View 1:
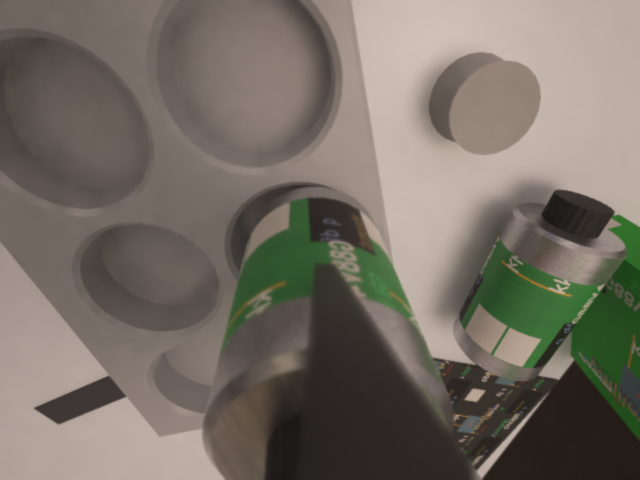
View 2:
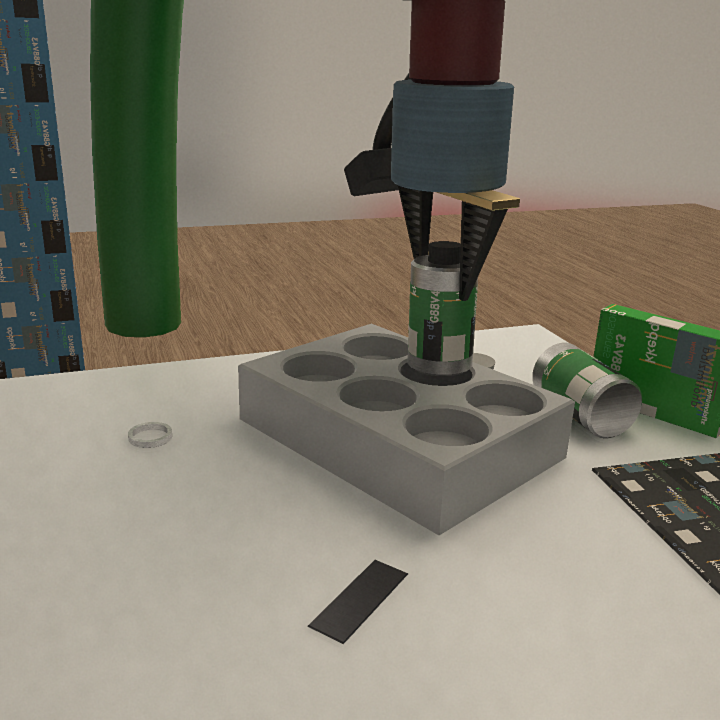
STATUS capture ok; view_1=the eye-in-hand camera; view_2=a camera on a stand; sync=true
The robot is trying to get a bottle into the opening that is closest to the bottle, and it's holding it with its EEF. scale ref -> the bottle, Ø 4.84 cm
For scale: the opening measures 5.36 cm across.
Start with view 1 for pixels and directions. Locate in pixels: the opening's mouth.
(300, 251)
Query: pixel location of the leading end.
(314, 245)
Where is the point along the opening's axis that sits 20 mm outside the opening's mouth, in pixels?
(300, 283)
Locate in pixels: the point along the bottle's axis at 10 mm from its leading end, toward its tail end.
(315, 259)
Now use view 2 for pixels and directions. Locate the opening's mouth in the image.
(436, 369)
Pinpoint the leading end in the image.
(439, 365)
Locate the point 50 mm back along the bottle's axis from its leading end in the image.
(442, 300)
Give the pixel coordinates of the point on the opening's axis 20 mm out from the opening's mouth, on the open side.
(438, 344)
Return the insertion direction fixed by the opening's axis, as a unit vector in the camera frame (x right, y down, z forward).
[-0.03, 0.92, 0.39]
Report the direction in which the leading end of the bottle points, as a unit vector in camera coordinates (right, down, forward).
[-0.01, 0.94, 0.35]
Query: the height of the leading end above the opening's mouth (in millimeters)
1 mm
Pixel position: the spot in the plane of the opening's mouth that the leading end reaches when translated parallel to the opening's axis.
(439, 366)
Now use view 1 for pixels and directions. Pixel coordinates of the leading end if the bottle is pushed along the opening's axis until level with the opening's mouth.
(314, 244)
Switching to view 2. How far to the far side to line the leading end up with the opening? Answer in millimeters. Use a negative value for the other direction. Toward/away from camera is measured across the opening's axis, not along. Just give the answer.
-6
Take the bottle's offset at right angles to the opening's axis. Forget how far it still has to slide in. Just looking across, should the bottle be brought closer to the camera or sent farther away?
closer
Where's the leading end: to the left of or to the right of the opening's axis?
Right
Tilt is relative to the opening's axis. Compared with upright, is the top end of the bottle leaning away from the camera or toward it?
away
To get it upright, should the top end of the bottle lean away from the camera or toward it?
toward
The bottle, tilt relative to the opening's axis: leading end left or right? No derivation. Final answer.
Right
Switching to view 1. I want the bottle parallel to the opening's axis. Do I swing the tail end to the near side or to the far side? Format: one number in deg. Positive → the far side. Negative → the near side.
3
